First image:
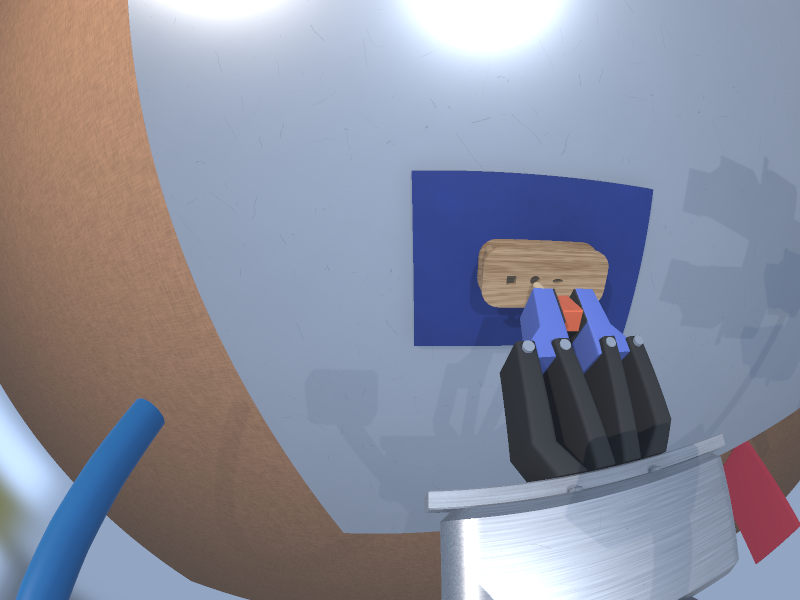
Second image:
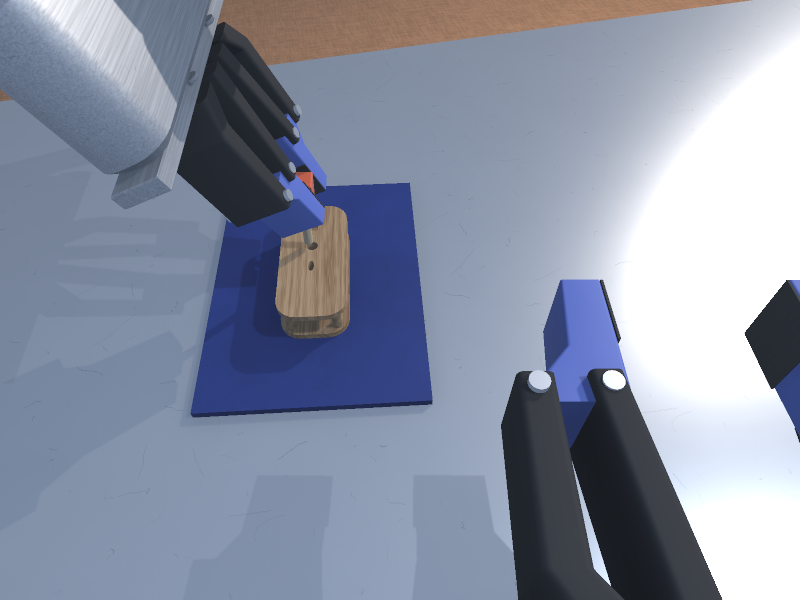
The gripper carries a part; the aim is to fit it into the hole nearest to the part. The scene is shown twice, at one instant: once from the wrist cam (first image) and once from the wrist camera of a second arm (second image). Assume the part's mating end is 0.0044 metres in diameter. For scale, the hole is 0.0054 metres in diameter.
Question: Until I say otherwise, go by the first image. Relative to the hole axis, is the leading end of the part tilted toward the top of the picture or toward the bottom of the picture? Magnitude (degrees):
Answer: 3.0 deg down
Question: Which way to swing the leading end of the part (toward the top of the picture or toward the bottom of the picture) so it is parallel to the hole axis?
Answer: Up
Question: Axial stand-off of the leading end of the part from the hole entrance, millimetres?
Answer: 3 mm
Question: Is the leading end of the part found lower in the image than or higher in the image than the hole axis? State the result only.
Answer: Lower
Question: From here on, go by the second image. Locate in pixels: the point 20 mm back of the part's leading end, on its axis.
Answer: (305, 214)
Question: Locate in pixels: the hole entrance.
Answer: (312, 245)
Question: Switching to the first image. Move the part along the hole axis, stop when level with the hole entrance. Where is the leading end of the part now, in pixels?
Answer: (534, 283)
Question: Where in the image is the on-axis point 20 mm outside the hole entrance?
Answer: (546, 297)
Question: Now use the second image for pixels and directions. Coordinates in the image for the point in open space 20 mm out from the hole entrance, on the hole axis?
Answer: (306, 216)
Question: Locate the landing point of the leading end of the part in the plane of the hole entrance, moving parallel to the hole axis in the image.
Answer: (309, 246)
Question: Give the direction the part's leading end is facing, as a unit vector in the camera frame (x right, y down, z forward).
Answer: [-0.05, 0.56, 0.83]
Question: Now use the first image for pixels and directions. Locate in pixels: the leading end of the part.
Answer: (536, 285)
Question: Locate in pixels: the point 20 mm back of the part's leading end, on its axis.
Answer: (551, 300)
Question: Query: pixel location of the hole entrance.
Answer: (535, 280)
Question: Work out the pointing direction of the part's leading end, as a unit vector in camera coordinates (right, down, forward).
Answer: [0.00, -0.39, 0.92]
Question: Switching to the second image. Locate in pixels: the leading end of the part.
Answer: (308, 242)
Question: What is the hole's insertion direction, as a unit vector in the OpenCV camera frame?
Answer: [0.00, 0.61, 0.79]
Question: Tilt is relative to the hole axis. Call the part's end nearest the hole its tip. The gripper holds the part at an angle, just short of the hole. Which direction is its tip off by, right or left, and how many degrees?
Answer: Left, 2.2 degrees
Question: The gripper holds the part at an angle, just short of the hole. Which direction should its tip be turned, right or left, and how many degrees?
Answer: Right, 2.2 degrees
